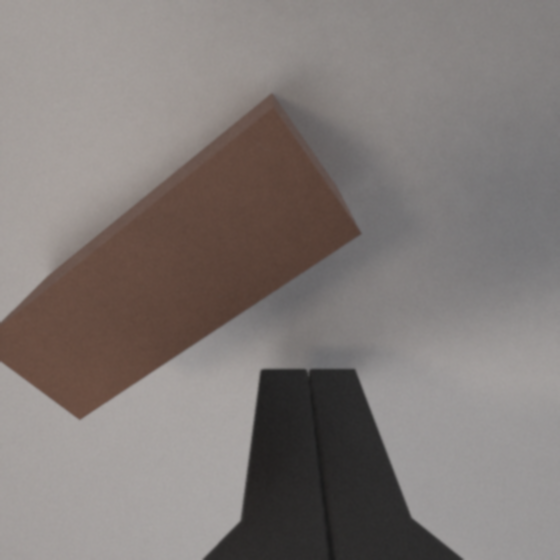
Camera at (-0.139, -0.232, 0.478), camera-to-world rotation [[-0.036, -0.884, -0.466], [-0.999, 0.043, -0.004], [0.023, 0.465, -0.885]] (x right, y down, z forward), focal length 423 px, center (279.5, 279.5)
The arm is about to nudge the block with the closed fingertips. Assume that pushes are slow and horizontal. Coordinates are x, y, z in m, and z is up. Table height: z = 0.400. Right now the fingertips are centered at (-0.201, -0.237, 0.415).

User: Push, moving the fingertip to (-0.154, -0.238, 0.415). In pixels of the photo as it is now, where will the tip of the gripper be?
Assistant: (313, 174)

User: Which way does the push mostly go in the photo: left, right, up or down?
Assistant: up

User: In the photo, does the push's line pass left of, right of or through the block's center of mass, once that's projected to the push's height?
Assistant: Right of it

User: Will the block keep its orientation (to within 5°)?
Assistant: No
